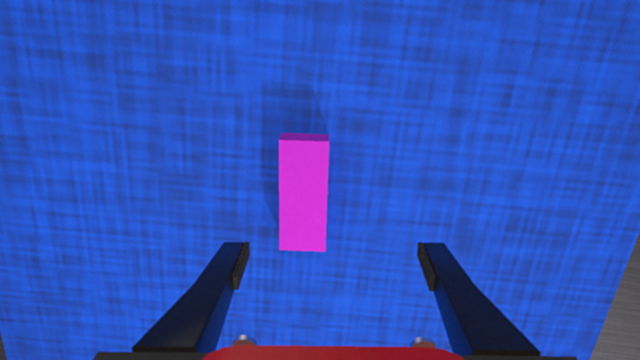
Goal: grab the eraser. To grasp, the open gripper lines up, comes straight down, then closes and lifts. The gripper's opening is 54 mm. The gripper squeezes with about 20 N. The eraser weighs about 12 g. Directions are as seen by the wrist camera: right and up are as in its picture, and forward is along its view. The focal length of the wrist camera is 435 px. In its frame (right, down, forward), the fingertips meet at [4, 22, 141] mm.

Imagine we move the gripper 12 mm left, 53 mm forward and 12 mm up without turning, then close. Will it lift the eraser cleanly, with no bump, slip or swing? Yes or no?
No

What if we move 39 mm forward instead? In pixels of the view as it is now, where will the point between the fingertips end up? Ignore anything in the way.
[330, 233]

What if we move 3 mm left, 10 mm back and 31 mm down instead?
[324, 356]
